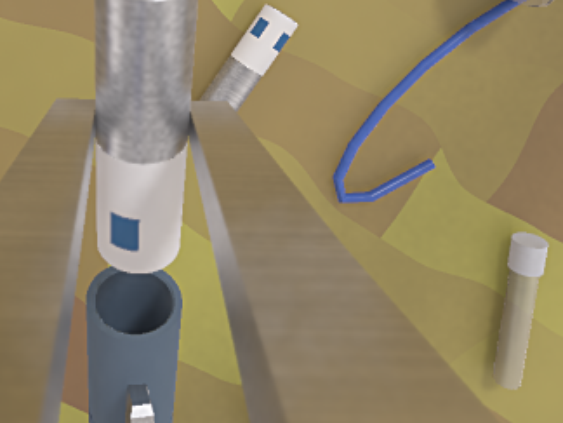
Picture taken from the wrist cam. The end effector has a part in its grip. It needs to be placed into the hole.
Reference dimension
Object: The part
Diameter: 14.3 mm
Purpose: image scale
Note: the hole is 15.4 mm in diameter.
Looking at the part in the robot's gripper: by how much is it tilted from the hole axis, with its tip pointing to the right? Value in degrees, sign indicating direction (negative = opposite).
0
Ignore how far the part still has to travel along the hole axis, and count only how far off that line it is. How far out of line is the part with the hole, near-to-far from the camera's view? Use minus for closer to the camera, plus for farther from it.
-6.0 mm
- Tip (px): (138, 242)
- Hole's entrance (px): (134, 298)
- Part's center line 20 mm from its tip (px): (141, 151)
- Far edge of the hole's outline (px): (135, 268)
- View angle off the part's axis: 44°
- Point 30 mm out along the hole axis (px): (137, 182)
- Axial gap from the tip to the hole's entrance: 21.8 mm
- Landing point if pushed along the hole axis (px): (135, 325)
